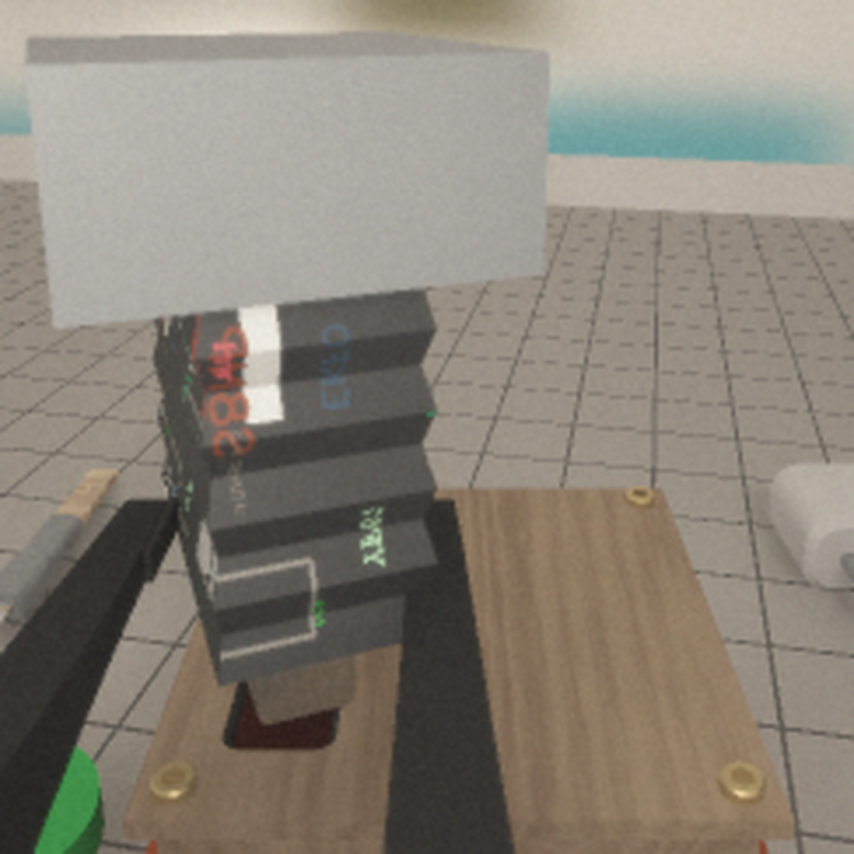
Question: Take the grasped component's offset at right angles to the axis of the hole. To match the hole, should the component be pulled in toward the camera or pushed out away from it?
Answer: Pushed out

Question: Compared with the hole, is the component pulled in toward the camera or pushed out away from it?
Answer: Pulled in

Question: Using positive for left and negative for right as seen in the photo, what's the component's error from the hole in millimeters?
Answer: +1.0 mm

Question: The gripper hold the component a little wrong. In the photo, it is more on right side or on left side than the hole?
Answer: Left side

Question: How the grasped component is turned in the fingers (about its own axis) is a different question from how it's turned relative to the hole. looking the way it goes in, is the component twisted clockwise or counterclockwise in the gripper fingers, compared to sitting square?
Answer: counterclockwise

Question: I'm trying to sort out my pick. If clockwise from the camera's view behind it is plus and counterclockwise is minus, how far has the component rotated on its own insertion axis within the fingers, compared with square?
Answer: -21°

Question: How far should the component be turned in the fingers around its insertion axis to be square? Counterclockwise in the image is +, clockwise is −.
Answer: -21°

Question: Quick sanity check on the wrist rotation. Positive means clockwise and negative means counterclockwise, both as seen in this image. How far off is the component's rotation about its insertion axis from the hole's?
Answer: -21°

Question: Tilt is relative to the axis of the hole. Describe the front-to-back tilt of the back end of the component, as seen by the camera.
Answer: Leaning away from the camera

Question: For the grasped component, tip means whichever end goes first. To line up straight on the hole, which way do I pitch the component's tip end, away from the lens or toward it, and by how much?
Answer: Away from the lens, 2°

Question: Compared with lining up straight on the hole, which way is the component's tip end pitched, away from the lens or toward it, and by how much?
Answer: Toward the lens, 2°
